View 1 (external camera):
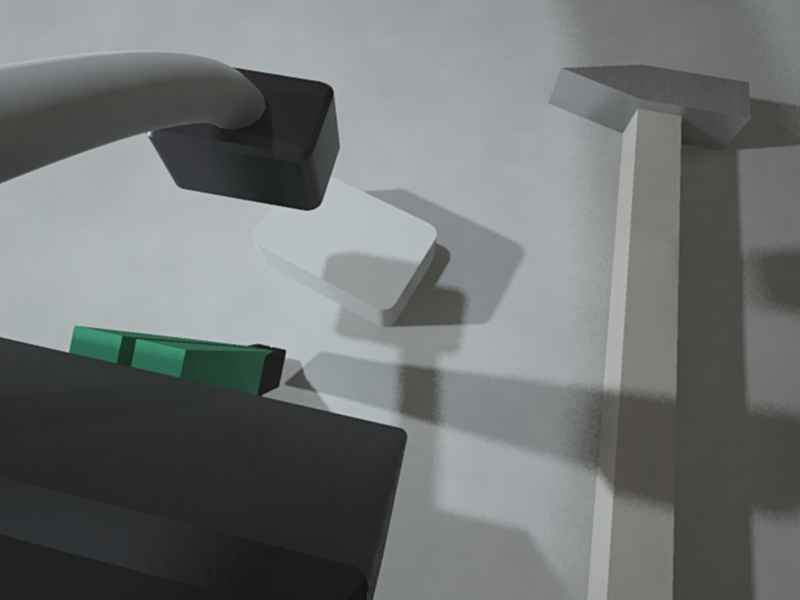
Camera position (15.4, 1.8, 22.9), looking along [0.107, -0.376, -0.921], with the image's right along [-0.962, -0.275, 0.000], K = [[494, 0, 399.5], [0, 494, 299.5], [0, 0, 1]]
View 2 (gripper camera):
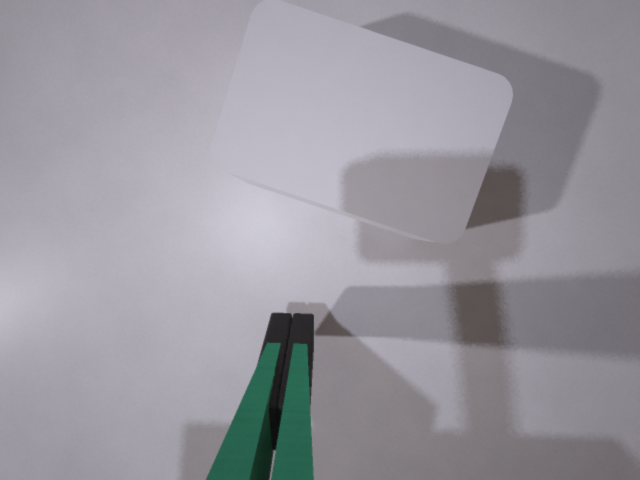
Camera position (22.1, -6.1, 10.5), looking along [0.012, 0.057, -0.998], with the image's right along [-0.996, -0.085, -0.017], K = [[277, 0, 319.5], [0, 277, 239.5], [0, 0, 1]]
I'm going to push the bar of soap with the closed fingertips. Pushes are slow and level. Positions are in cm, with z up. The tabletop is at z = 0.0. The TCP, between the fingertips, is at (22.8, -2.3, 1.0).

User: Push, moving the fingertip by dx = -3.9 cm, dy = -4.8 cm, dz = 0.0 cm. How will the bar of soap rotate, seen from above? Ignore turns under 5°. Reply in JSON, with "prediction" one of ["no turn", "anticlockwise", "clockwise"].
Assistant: {"prediction": "anticlockwise"}
